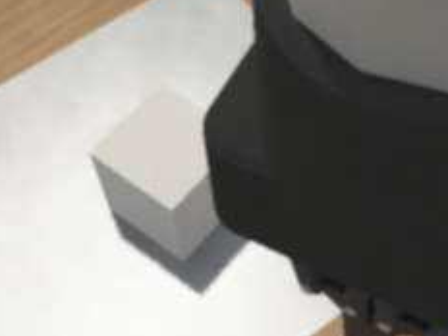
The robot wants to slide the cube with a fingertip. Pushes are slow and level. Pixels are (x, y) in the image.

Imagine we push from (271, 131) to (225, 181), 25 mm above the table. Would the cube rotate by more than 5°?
Yes.
